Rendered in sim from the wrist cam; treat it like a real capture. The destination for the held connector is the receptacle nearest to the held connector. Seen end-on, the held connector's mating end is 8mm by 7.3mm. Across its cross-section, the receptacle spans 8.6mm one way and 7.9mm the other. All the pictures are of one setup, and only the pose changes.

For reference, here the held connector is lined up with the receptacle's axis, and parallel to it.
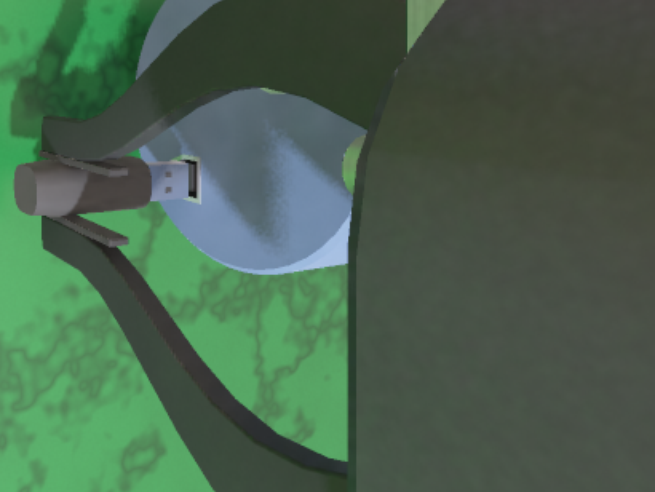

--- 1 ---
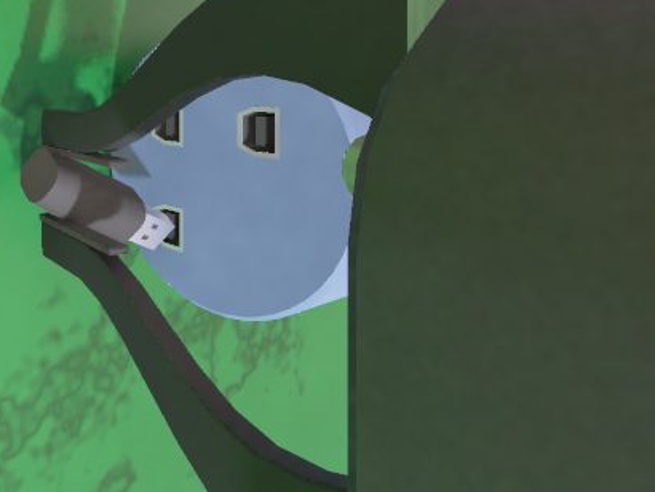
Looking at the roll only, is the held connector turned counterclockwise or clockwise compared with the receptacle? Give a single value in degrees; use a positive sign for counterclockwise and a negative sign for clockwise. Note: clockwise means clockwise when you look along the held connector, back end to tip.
-31
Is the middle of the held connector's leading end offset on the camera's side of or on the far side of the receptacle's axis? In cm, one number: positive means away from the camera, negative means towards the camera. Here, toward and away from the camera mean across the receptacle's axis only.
-0.27
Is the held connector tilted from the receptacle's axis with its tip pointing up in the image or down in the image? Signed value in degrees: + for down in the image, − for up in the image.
+22
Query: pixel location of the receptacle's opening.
(167, 226)
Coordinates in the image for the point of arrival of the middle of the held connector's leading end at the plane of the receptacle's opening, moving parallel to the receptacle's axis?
(174, 224)

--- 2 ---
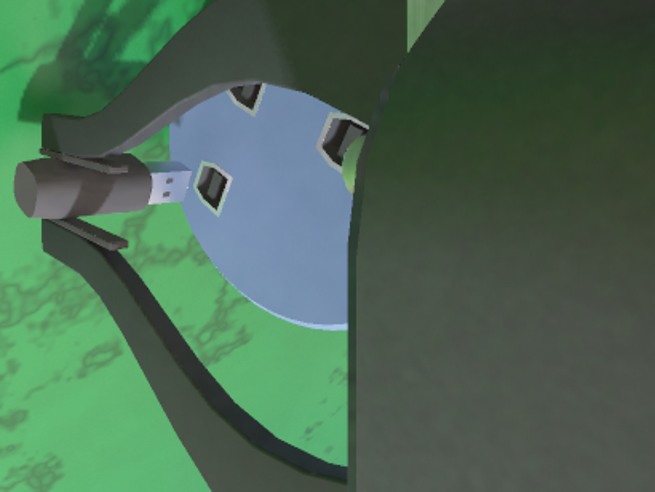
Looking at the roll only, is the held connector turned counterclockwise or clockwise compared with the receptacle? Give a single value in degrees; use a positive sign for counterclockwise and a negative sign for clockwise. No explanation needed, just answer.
+4
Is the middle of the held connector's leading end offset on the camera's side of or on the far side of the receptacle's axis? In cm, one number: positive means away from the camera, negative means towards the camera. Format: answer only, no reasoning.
+0.30
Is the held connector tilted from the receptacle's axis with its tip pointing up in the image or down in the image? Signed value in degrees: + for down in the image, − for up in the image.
0
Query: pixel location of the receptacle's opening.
(211, 185)
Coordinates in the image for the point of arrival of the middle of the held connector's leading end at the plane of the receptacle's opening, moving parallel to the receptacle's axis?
(200, 176)

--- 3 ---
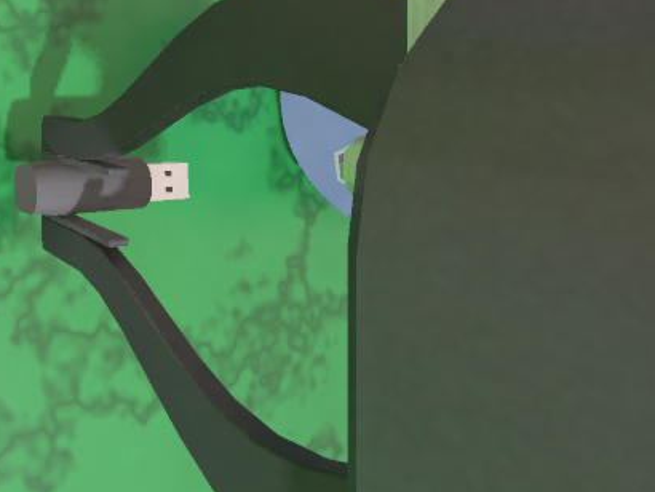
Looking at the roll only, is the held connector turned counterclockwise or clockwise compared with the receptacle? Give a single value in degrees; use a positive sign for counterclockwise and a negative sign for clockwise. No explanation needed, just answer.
-2
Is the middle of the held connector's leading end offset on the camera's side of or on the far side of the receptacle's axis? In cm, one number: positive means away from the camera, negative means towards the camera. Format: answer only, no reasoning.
+0.44
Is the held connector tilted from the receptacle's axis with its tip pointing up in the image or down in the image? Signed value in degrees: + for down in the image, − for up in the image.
+1
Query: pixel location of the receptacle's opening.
(353, 167)
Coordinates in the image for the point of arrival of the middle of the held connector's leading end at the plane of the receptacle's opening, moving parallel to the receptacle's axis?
(337, 167)

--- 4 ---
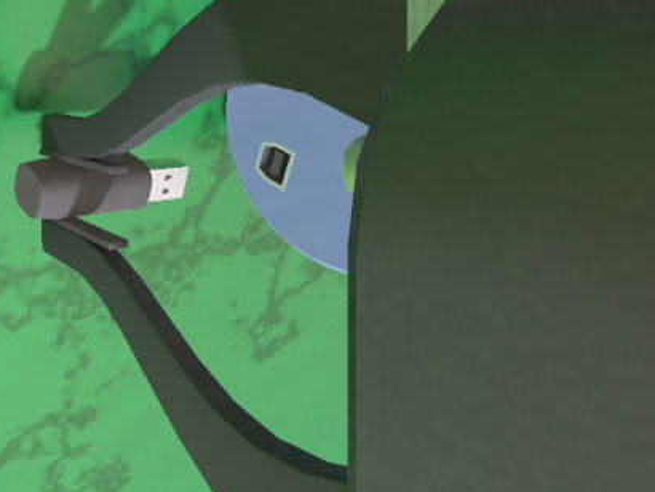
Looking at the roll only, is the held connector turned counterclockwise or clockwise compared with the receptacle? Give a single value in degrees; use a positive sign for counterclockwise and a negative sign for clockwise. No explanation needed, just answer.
+1
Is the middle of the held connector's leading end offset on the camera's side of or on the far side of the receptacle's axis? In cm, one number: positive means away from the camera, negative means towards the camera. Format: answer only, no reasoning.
+0.13
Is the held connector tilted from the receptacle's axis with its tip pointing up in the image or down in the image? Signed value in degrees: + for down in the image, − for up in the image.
-1
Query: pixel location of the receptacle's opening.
(273, 163)
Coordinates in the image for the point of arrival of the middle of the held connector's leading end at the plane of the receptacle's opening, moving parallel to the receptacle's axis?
(270, 166)

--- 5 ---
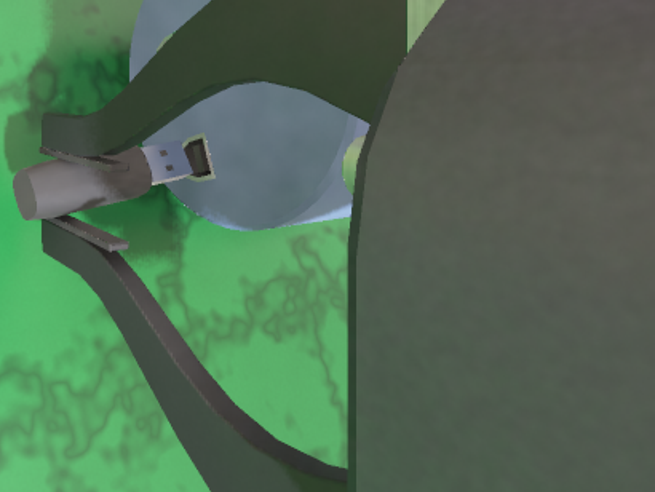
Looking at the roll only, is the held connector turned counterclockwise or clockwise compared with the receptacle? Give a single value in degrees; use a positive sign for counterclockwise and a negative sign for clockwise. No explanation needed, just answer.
+8
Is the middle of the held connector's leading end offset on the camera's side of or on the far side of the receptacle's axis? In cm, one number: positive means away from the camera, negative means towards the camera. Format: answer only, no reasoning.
-0.02
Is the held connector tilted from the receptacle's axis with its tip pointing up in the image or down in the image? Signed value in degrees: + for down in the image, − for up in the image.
-6
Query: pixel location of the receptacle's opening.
(195, 159)
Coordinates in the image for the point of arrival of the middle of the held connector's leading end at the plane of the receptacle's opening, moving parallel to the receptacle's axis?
(196, 159)

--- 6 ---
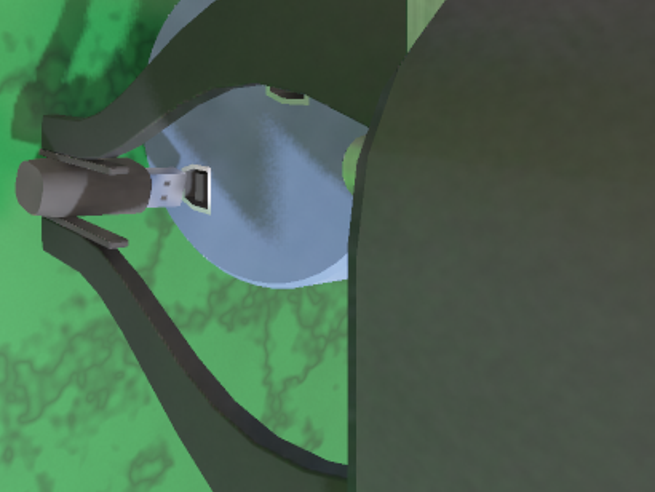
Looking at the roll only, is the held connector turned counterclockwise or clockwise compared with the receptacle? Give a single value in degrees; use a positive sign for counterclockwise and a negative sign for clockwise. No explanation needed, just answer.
-13
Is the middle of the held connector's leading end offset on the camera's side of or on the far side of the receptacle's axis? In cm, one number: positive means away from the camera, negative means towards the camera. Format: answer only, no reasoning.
+0.46
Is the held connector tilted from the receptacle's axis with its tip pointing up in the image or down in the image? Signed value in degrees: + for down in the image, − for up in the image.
+2
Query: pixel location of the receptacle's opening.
(195, 187)
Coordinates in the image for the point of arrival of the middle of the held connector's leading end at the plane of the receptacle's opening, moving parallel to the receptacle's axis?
(182, 183)

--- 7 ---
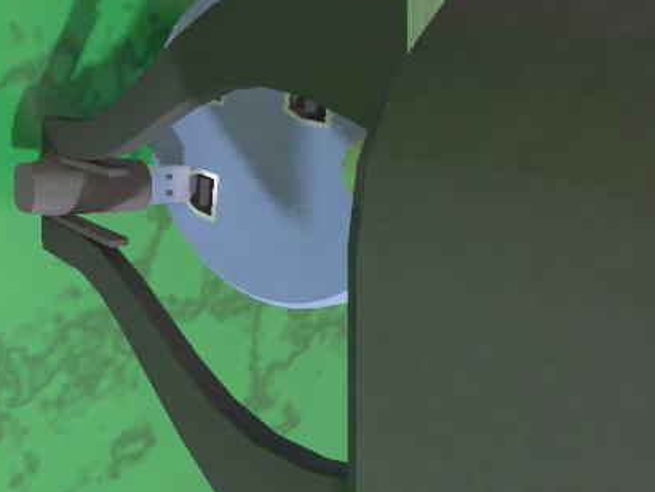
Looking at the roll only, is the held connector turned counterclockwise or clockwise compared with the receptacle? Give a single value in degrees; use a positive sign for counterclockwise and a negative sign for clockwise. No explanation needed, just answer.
+10
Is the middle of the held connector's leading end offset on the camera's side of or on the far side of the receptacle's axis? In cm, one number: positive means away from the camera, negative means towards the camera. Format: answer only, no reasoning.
+0.39
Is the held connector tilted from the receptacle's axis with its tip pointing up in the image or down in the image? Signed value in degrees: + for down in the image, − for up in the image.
+2
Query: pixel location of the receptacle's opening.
(200, 192)
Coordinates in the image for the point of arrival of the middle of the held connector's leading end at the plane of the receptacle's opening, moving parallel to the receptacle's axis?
(187, 181)
